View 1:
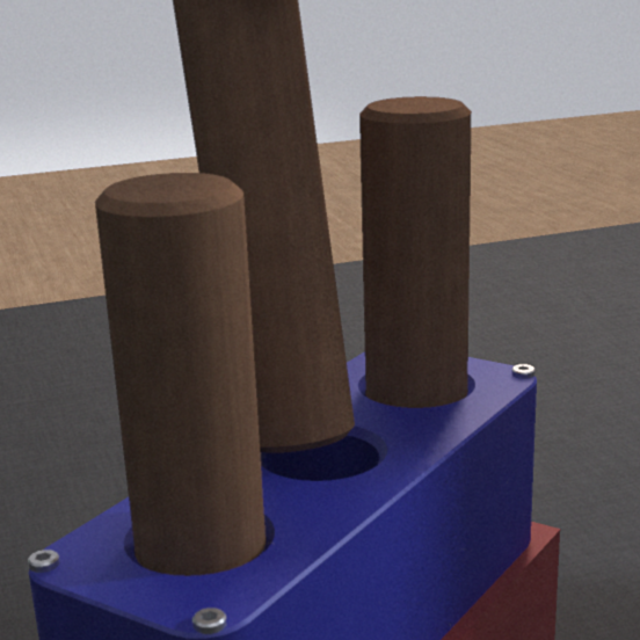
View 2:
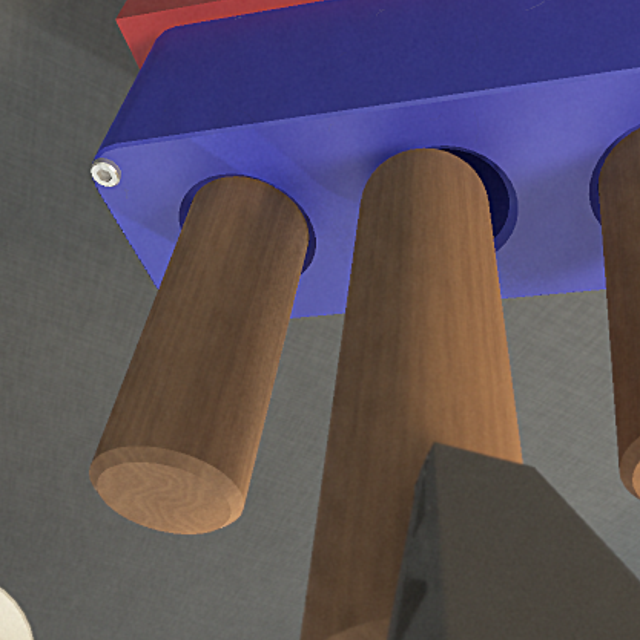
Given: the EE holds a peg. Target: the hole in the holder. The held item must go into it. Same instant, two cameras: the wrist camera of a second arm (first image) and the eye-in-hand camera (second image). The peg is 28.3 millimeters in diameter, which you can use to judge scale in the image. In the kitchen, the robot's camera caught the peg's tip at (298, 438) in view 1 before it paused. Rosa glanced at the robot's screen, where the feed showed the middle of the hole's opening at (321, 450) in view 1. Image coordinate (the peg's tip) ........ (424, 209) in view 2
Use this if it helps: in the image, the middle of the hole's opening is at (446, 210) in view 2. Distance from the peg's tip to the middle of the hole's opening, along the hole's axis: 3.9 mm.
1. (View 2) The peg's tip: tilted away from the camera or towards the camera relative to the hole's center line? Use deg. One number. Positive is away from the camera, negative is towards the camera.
12.6
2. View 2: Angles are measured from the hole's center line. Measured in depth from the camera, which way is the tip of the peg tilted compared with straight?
Away from the camera
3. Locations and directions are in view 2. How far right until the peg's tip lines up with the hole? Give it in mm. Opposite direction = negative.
5
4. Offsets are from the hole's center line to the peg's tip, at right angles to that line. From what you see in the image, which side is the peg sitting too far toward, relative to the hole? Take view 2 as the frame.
The left
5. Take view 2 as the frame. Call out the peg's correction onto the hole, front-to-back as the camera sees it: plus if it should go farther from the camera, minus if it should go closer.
+3 mm
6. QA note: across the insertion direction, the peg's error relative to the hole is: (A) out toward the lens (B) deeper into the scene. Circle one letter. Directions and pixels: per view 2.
A
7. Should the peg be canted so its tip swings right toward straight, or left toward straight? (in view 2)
Right
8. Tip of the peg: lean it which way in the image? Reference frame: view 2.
Right
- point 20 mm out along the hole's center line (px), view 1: (318, 375)
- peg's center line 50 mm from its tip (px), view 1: (269, 235)
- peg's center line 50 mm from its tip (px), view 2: (424, 333)
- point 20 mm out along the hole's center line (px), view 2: (440, 270)
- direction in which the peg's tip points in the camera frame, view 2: [0.00, -0.69, 0.73]
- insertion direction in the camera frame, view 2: [0.08, -0.82, 0.56]
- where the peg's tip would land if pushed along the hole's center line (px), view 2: (425, 198)
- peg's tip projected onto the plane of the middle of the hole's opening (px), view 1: (299, 453)
